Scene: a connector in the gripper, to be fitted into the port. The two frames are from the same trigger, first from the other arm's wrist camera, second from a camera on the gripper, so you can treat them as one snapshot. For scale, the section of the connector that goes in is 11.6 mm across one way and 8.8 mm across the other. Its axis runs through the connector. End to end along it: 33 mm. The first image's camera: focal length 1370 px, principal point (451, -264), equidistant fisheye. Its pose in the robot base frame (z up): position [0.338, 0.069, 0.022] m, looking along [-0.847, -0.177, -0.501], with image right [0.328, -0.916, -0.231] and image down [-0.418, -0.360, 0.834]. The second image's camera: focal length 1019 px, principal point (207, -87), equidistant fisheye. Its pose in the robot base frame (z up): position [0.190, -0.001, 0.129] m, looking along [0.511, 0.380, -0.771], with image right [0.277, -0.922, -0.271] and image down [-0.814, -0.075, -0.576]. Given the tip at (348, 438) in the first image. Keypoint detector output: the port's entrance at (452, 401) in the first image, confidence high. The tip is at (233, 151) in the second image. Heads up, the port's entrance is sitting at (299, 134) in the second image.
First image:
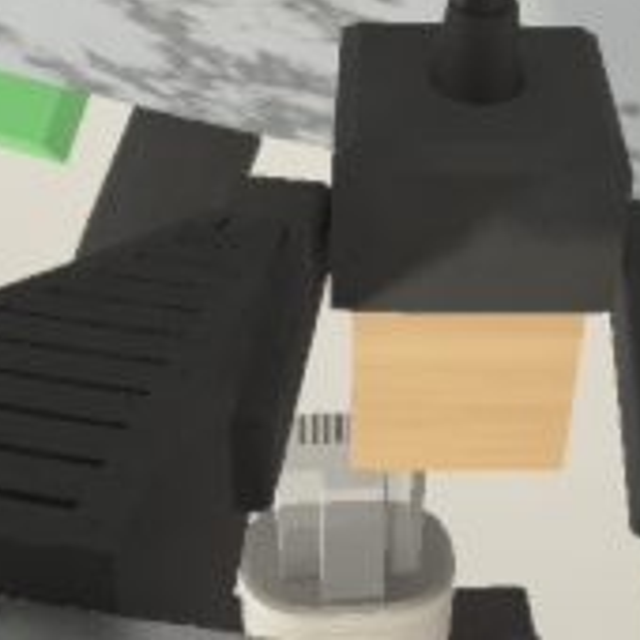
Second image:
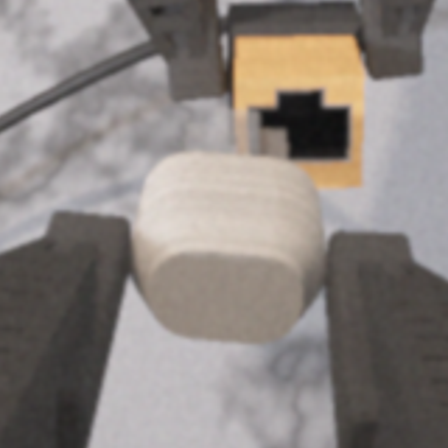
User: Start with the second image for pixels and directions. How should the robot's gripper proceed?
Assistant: Roll the connector 6 degrees counterclockwise, as seen from its tail end. Move the connector 8.0 mm right. Then push it straight in.
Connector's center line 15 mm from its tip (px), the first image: (347, 551)
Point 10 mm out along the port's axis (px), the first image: (445, 484)
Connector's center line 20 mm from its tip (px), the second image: (229, 231)
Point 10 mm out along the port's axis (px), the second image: (303, 168)
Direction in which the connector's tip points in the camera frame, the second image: [0.04, -0.18, 0.98]
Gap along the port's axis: 4.6 mm
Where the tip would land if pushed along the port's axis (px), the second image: (234, 136)
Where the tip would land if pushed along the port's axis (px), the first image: (349, 398)
